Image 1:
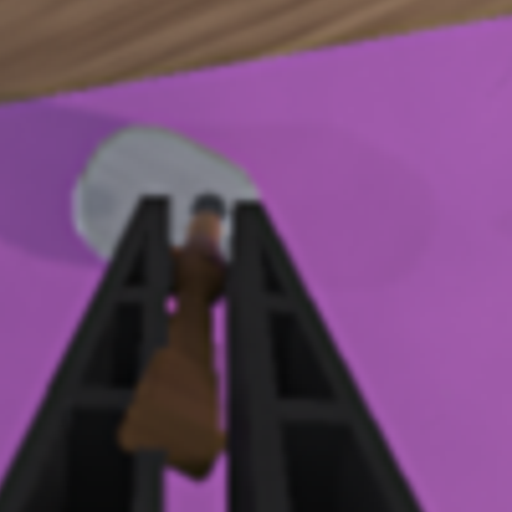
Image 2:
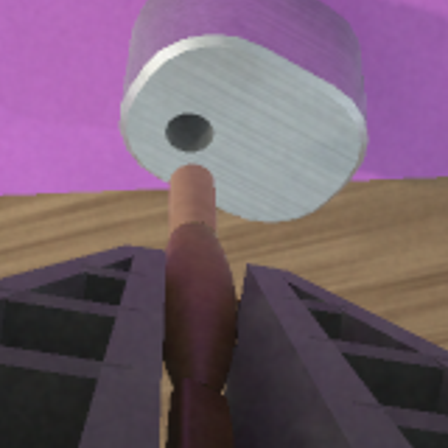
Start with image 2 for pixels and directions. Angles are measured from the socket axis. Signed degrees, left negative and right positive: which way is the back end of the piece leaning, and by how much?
+3.1°
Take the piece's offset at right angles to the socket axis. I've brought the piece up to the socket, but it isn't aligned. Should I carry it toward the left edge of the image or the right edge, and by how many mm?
The left edge, 0.8 mm
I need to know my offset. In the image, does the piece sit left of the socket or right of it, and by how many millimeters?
Right of it, 0.8 mm
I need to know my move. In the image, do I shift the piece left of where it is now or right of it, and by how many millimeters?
Left of it, 0.8 mm
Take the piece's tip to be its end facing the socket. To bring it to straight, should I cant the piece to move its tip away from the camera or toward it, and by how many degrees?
Tip toward the camera, 11.2°
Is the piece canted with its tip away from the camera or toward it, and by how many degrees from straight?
Tip away from the camera, 11.2°
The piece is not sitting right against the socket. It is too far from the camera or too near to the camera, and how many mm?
Too near to the camera, by 2.0 mm.
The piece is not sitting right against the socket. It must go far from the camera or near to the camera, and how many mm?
Far from the camera, by 2.0 mm.
